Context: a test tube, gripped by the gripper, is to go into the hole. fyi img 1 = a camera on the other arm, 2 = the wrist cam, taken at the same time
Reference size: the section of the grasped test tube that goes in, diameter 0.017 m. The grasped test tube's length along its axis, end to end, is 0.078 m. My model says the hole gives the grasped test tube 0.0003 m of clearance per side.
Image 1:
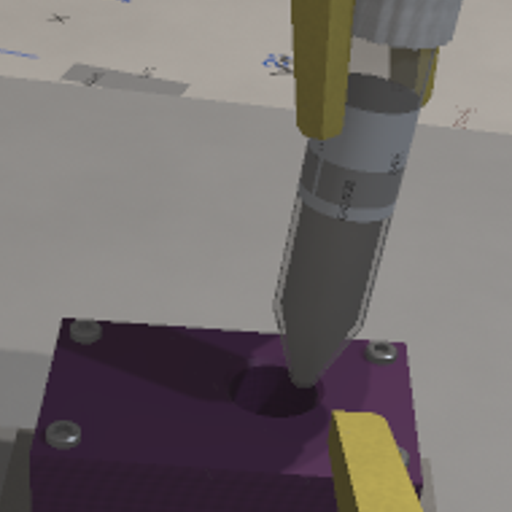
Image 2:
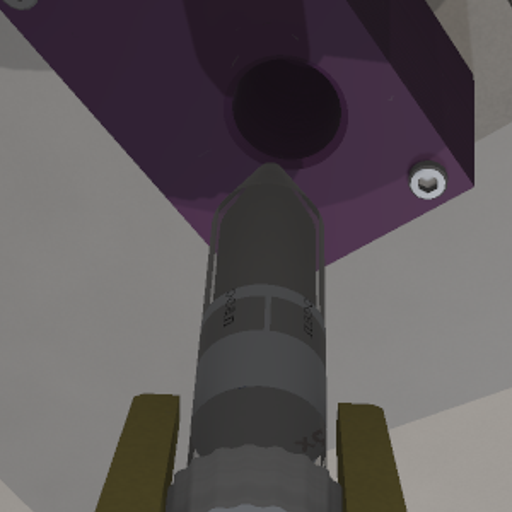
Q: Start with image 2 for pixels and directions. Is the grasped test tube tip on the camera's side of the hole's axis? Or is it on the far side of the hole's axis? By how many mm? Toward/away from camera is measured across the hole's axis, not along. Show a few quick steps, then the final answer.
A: Image 2: tip at (270, 173), hole at (285, 114)
Image 1: tip at (302, 382), hole at (273, 386)
Let g be the gap along the axis, d the offset away from image 2's camera, and s the offset to the right in image 2
s ≈ -0.1 mm
In image 2 it looks 9.5 mm out along the axis: 0.48 g + 0.88 d = 9.5
In image 1 it looks 1.3 mm out along the axis: 0.81 g - 0.42 d + 0.41 s = 1.3
Solving: g = 5.7 mm, d = 7.7 mm
Final answer: 7.7 mm to the far side
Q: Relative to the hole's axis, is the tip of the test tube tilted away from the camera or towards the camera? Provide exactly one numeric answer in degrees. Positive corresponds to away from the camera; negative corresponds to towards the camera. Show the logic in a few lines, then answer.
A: If it were straight, the test tube would be seen about 32° from end-on
It's seen about 34° from end-on
Its tail end leans 34 - 32 = 2° away from the camera, so its tip points towards the camera
Final answer: -2
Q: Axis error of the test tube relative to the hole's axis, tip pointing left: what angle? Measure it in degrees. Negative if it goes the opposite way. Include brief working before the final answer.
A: Tip at (270, 173)
50 mm back along its center line: (260, 392)
If it were straight, that would be at (221, 377)
The difference has a component of 41.5 px right
At about 7.79 px/mm, that's 41.5 / 7.79 = 5.3 mm
Its tail end leans asin(5.3 / 50) = 6° that way, so its tip points left
Final answer: 6
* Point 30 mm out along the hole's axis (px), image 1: (288, 253)
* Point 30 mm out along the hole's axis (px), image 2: (260, 218)
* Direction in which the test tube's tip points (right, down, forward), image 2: [-0.01, -0.72, 0.70]
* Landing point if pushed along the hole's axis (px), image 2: (275, 155)
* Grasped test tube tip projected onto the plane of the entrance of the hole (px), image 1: (299, 406)
